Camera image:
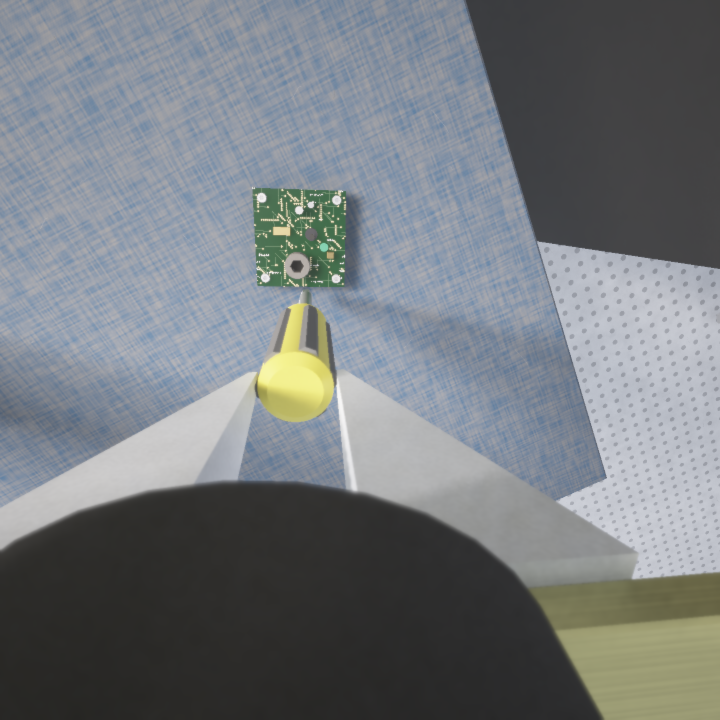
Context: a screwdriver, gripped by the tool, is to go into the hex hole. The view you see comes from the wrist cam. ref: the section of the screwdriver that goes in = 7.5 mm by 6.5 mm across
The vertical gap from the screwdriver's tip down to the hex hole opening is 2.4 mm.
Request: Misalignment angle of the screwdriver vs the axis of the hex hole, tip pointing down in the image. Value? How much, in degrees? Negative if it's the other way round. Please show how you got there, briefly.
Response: Tip at [306, 294]
50 mm back along its center line: [304, 312]
If it were straight, that would be at [304, 313]
The difference has a component of 1.2 px up in the image
At about 1.92 px/mm, that's 1.2 / 1.92 = 0.6 mm
Its tail end leans asin(0.6 / 50) = 1° that way, so its tip points down in the image
Answer: 1
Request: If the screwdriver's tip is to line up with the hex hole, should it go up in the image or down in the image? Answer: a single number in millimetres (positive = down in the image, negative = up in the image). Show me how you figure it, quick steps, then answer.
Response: Tip at [306, 294], hex hole at [297, 266]
Gap along the axis ≈ 2.4 mm
Pushed straight in, it lands at [306, 293]
Its miss has a component of 27.6 px down in the image
Scale that way ≈ 1.62 px/mm
Offset = 27.6 / 1.62 = 17.0 mm
Answer: -17.0
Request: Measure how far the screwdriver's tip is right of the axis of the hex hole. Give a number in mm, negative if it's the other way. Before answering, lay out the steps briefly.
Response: Tip at [306, 294], hex hole at [297, 266]
Gap along the axis ≈ 2.4 mm
Pushed straight in, it lands at [306, 293]
Its miss has a component of 8.0 px right
Scale that way ≈ 1.63 px/mm
Offset = 8.0 / 1.63 = 4.9 mm
Answer: 4.9
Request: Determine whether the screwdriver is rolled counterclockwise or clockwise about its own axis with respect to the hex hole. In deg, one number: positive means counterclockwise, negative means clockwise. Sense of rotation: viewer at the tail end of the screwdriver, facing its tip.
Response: 2
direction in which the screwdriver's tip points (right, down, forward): [-0.10, -0.32, 0.94]
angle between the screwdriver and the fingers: 1 degree
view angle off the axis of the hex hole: 8 degrees
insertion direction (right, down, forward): [-0.10, -0.33, 0.94]
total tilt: 1 degree
